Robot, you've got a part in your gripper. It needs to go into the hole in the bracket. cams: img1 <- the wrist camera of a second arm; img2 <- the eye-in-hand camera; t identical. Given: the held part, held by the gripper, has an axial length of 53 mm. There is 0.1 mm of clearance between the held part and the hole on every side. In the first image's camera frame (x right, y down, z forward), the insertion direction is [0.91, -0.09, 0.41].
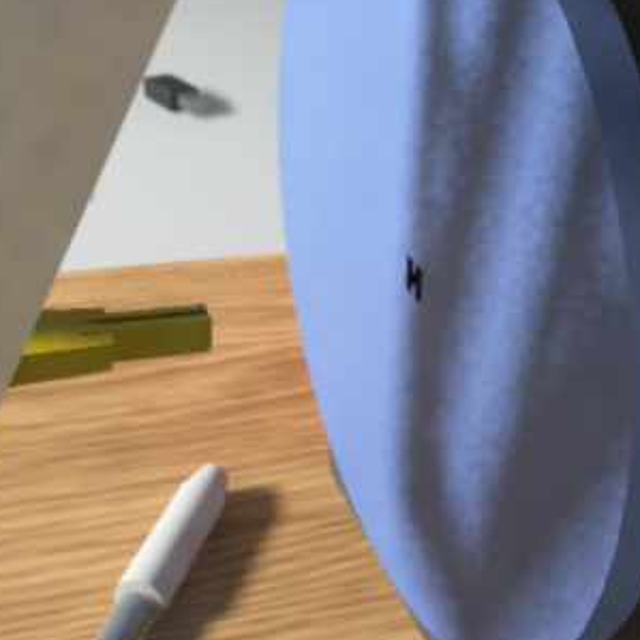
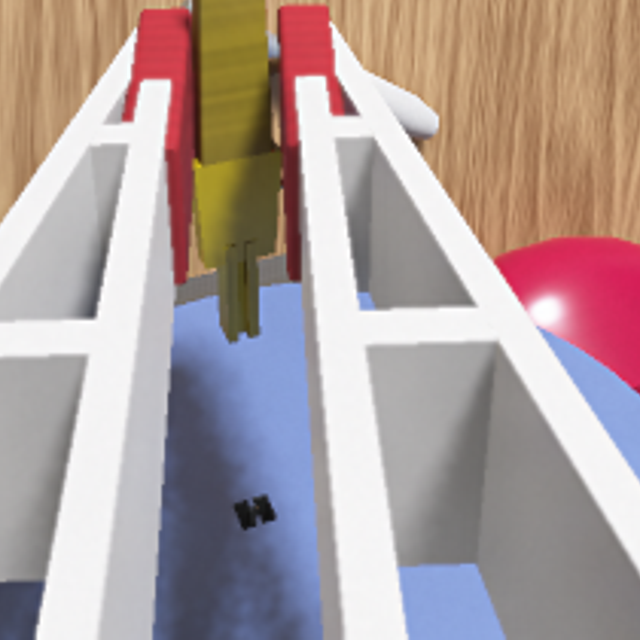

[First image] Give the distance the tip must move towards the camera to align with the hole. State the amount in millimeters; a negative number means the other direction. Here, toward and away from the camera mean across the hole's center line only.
1.8
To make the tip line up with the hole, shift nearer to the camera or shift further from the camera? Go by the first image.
Nearer
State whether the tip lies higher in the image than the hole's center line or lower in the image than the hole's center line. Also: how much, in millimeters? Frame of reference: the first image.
Lower, 1.4 mm
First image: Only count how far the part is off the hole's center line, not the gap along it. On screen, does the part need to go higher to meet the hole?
Yes
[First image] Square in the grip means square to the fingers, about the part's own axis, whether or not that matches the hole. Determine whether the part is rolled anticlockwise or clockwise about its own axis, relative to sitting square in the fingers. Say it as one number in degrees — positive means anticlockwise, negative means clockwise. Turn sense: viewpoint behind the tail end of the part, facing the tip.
19.2
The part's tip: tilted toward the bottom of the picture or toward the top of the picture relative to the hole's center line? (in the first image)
Down
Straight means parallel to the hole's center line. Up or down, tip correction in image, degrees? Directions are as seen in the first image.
Up 4.3°
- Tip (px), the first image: (208, 327)
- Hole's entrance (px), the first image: (413, 279)
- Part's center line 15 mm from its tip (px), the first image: (84, 340)
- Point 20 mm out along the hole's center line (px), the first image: (272, 304)
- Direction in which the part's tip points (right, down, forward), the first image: [0.92, -0.02, 0.39]
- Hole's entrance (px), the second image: (254, 511)
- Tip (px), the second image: (239, 330)
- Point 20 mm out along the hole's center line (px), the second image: (243, 392)
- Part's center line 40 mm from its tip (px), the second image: (231, 68)
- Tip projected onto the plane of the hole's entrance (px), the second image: (255, 499)
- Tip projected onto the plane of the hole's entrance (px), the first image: (410, 290)
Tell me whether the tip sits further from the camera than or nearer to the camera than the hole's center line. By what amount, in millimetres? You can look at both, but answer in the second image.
Further, 2.2 mm
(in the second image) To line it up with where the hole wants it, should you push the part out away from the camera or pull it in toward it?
Pull in
